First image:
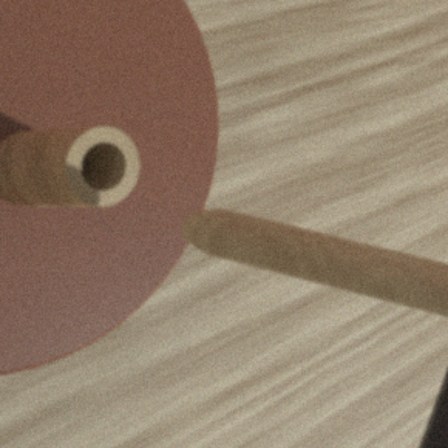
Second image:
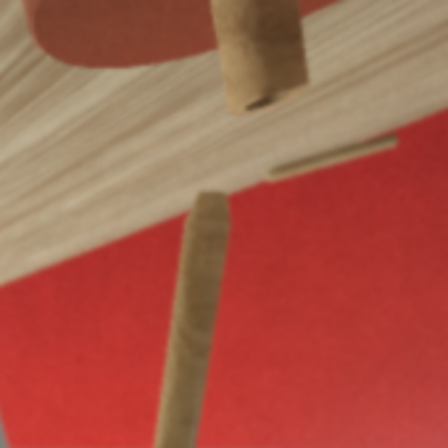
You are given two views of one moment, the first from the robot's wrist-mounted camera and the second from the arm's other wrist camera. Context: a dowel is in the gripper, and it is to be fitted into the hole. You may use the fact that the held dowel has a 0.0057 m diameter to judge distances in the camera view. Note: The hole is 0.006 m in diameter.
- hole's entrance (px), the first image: (104, 166)
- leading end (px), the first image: (191, 225)
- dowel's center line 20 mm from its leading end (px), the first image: (335, 261)
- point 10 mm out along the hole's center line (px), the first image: (156, 165)
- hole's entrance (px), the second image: (268, 100)
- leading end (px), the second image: (212, 193)
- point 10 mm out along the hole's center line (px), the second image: (281, 186)
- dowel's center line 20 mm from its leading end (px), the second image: (188, 355)
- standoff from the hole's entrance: 8.8 mm
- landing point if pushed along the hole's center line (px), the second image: (199, 117)
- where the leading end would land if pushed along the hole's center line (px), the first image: (145, 224)

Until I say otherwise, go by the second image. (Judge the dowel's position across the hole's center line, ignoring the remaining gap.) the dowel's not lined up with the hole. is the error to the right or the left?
to the left

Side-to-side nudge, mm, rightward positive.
8.3 mm

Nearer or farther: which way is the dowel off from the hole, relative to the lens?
Nearer

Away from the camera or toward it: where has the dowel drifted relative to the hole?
Toward it
